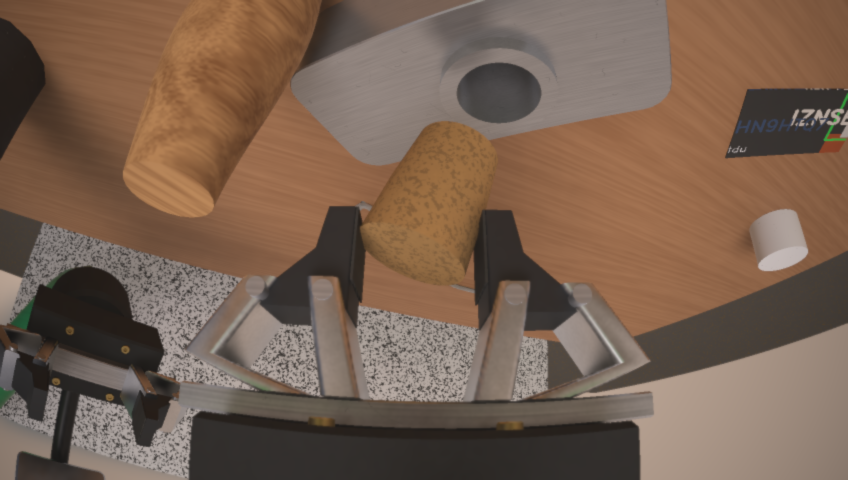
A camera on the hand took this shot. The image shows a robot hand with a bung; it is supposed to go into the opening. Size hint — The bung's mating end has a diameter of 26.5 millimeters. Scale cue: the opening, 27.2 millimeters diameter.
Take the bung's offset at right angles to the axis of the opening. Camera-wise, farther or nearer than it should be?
Nearer
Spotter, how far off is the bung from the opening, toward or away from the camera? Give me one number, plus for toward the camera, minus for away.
+1.9 mm
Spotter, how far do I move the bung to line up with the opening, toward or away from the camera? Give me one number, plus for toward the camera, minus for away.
-1.9 mm
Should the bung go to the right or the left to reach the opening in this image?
The right
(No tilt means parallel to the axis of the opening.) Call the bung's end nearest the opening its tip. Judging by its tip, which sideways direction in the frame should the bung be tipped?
Left
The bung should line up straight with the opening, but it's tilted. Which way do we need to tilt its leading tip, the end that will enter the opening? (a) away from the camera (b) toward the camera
b
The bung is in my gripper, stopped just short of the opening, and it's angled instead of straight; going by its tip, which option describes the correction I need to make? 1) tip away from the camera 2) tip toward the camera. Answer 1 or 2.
2
